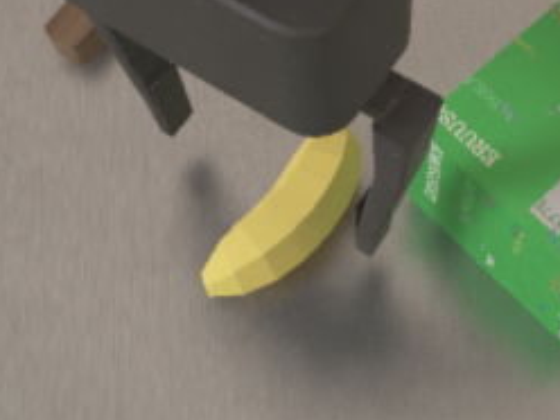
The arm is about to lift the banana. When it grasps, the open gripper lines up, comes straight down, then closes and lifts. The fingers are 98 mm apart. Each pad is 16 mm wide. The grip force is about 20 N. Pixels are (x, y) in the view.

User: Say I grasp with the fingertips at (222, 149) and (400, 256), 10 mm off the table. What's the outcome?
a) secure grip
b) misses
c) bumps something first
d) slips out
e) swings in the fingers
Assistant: a
